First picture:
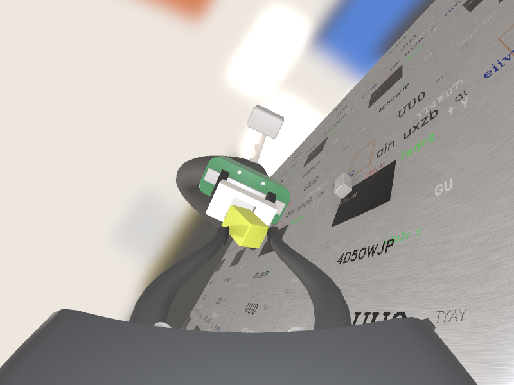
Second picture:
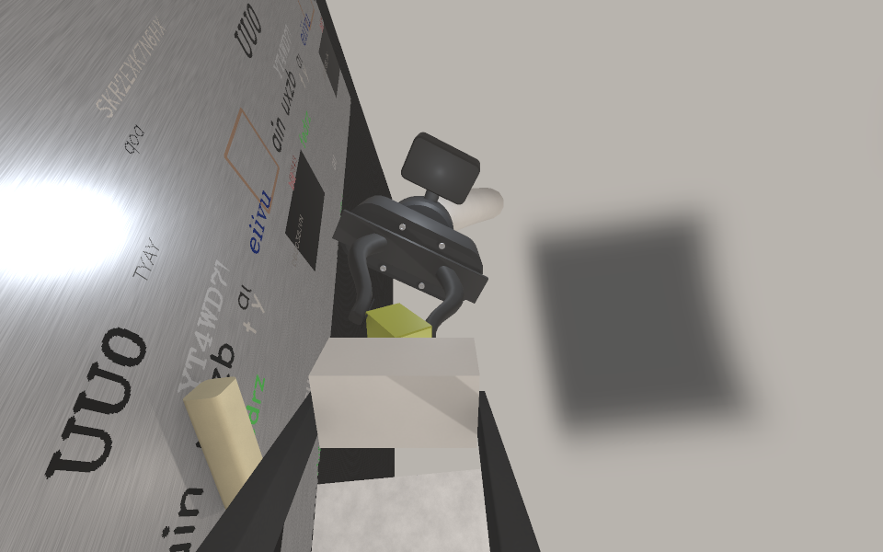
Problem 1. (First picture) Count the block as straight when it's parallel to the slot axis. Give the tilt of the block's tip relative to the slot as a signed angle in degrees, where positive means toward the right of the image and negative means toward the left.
-30.3°
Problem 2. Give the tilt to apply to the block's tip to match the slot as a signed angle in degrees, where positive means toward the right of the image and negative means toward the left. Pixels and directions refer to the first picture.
+30.3°
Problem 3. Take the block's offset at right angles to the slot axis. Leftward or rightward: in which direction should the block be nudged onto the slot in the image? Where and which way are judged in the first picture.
Rightward
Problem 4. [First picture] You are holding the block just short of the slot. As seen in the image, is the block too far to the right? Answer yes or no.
No
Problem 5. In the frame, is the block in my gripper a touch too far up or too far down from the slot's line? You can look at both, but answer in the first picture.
up
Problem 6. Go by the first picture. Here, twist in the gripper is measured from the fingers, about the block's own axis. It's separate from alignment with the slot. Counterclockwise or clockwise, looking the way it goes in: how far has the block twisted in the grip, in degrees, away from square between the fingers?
clockwise, 30.9 degrees
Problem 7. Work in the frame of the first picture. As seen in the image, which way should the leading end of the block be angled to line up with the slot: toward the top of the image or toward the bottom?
bottom
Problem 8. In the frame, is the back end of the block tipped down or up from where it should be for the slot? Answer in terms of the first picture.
down
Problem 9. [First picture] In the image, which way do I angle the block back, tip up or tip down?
Tip down
